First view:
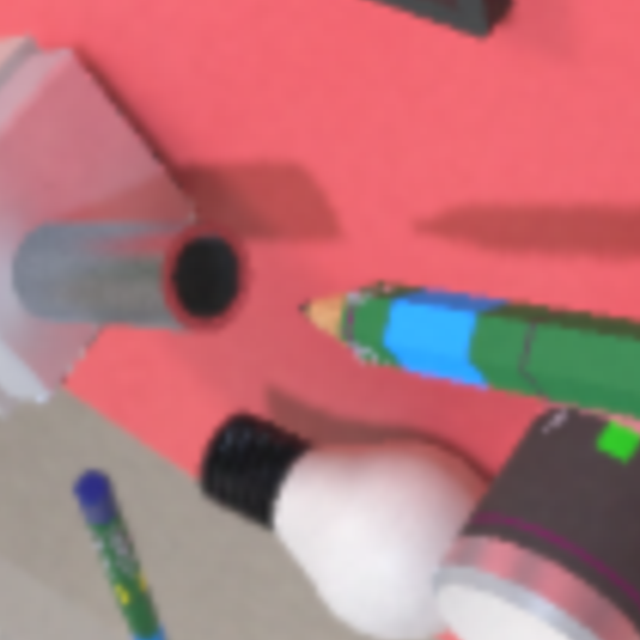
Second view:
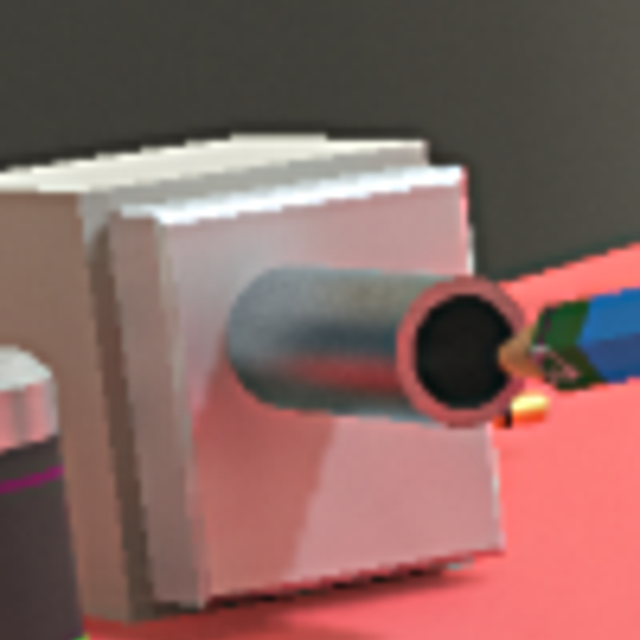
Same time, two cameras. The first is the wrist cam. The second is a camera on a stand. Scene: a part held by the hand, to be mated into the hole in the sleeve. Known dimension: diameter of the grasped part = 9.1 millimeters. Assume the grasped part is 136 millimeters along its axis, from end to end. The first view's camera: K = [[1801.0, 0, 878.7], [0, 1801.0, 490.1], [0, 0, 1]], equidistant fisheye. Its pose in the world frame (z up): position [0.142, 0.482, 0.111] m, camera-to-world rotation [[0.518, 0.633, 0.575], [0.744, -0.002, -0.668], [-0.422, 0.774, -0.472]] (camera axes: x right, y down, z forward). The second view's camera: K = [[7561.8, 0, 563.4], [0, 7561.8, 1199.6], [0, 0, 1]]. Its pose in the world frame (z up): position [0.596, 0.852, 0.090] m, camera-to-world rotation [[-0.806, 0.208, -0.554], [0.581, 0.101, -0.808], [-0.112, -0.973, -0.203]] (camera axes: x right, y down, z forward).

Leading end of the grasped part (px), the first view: (301, 308)
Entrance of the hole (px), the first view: (207, 276)
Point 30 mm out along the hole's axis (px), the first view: (356, 282)
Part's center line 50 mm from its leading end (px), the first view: (561, 355)
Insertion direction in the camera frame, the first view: [-0.82, -0.11, 0.56]
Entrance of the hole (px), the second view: (464, 352)
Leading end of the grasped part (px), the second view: (493, 361)
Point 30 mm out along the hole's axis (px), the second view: (608, 364)
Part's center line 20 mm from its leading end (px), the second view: (597, 341)
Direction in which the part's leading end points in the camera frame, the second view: [-0.46, -0.01, 0.89]
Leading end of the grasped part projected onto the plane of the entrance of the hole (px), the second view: (419, 355)
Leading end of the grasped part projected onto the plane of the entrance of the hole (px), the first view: (226, 304)
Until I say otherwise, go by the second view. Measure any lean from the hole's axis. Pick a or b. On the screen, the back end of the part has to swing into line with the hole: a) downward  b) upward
a
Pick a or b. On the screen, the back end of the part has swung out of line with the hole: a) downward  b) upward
b
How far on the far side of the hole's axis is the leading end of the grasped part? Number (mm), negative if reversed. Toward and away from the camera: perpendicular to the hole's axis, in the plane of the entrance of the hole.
-4.5
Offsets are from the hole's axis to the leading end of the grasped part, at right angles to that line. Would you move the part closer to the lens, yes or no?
No
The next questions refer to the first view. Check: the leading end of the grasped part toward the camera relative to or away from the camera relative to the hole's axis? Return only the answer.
Away
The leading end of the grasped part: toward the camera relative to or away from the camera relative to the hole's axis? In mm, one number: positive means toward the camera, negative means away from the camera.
-3.2
